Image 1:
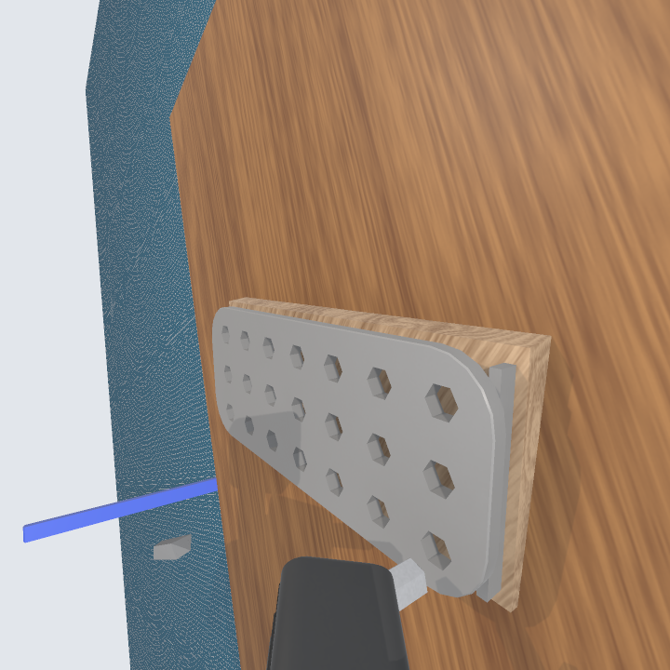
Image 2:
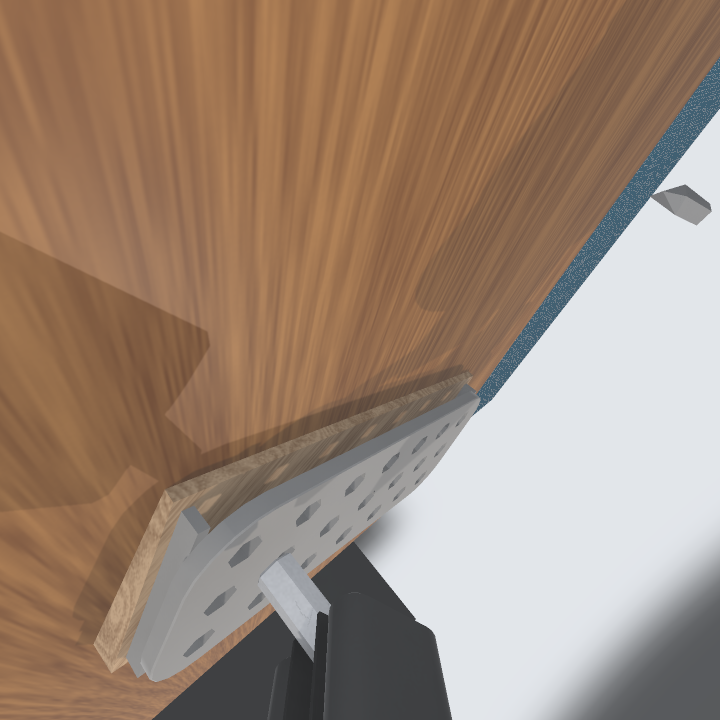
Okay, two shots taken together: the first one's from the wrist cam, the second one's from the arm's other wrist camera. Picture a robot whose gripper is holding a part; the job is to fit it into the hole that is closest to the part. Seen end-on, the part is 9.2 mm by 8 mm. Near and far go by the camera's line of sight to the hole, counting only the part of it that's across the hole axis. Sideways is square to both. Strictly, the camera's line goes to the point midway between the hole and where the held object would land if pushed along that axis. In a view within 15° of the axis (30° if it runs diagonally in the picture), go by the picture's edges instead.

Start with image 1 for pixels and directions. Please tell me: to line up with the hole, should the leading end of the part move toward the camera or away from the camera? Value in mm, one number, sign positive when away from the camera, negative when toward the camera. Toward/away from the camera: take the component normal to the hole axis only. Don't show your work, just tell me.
-3

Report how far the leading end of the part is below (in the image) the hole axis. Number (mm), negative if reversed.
2

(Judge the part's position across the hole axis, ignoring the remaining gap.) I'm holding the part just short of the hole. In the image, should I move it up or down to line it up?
up

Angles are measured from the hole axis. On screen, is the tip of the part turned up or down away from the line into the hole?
down

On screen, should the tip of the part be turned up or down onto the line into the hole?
up

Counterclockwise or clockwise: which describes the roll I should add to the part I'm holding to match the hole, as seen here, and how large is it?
Counterclockwise, 13°.

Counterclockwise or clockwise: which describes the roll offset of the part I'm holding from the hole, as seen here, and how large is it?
Clockwise, 13°.

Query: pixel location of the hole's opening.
(435, 550)

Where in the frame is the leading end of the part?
(415, 576)

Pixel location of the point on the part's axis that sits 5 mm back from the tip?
(401, 584)

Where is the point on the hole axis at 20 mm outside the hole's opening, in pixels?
(380, 589)

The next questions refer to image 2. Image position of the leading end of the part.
(272, 566)

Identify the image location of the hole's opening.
(246, 551)

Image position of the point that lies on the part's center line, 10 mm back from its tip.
(301, 605)

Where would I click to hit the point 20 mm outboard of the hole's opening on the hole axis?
(302, 624)

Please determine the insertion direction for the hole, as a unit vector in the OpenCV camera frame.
[-0.70, -0.59, 0.41]

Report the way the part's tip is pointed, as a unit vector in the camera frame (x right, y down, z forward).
[-0.68, -0.63, 0.37]

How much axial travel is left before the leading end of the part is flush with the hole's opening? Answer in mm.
7 mm

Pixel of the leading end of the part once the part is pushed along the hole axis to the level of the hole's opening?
(251, 540)

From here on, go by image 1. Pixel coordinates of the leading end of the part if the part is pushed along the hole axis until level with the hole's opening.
(434, 562)
